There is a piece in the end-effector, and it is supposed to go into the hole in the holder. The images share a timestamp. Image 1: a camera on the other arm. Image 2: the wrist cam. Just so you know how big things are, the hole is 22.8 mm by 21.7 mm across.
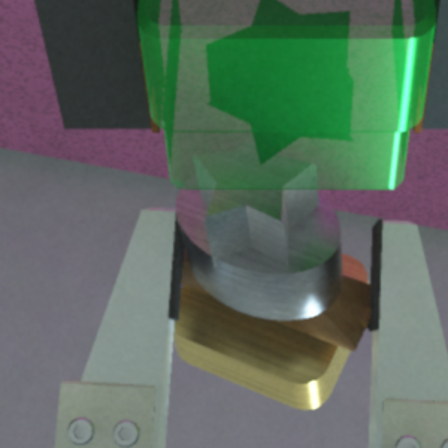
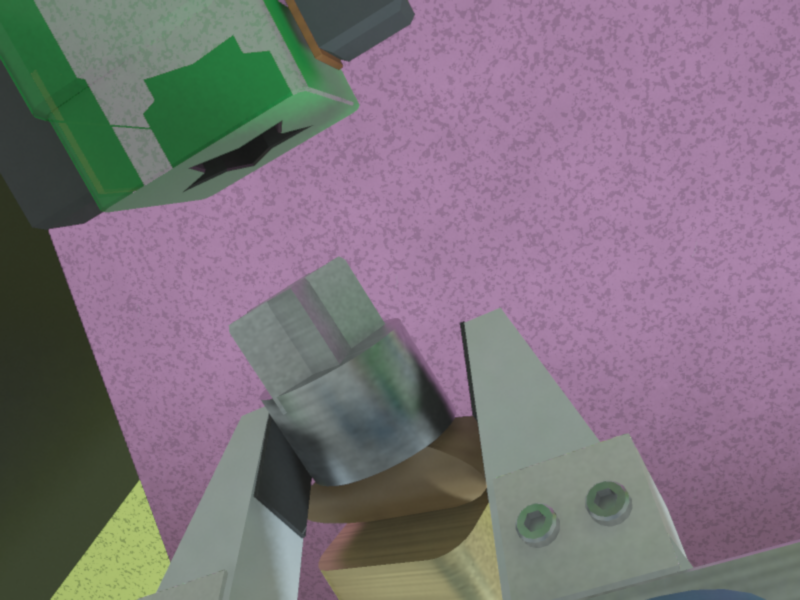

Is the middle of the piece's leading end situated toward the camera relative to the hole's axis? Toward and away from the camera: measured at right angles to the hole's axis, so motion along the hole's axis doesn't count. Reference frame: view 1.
No
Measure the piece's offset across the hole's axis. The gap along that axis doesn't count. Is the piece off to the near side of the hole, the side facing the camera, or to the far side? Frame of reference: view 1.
far
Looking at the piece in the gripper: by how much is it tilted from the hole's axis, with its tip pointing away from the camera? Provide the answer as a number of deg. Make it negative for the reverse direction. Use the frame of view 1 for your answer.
-2.1
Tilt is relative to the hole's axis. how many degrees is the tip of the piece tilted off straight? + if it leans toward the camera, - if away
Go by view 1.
+2.1°
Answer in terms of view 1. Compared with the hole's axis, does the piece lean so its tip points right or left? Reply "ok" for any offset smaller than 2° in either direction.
Left
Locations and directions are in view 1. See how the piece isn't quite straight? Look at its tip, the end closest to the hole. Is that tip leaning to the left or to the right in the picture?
Left
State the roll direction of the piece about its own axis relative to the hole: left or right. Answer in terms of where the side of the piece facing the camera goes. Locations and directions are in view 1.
Left
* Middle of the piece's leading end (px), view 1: [250, 175]
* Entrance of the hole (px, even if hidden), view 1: [286, 103]
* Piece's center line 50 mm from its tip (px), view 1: [271, 311]
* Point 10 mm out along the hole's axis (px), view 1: [286, 142]
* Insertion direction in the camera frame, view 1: [0.00, -0.64, -0.77]
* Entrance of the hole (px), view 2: [244, 155]
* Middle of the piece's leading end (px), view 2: [283, 290]
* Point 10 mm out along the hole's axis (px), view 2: [275, 211]
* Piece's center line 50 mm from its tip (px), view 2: [438, 532]
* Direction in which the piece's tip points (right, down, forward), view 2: [-0.52, -0.84, -0.12]
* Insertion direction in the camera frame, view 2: [-0.47, -0.88, -0.09]
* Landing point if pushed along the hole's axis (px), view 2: [218, 173]
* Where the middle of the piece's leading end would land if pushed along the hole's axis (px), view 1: [247, 94]
